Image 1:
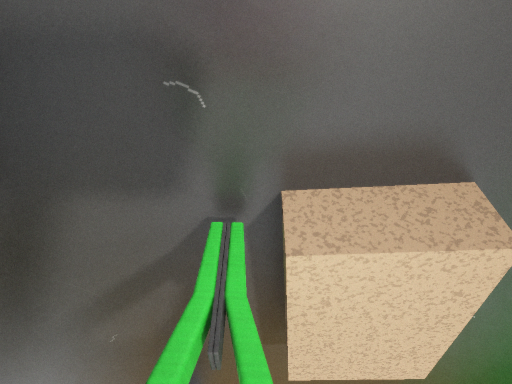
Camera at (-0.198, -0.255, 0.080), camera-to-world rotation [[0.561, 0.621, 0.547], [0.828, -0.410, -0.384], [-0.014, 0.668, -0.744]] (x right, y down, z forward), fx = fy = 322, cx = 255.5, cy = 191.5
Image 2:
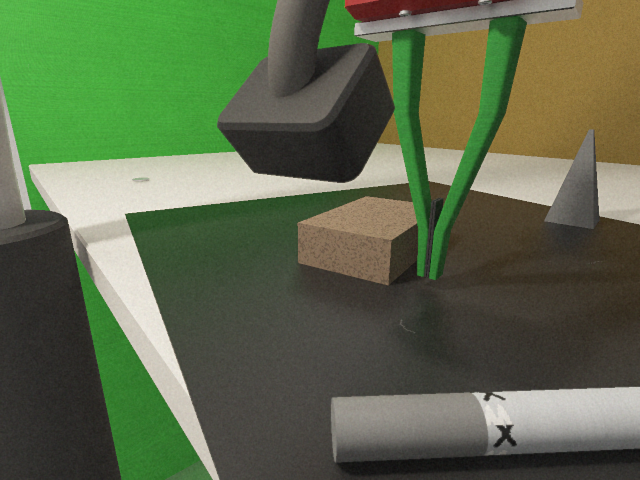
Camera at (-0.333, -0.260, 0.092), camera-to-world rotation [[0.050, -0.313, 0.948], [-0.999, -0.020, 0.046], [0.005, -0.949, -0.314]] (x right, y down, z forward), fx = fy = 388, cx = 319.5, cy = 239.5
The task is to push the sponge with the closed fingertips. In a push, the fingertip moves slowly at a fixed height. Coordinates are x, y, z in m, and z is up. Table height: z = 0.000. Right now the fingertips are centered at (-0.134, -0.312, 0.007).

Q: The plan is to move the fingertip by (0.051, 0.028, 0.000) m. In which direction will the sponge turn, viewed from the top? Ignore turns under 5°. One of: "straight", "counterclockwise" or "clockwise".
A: clockwise

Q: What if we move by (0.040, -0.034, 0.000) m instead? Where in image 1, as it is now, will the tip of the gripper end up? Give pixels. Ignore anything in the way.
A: (222, 307)

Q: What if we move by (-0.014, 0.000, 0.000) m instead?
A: (201, 208)
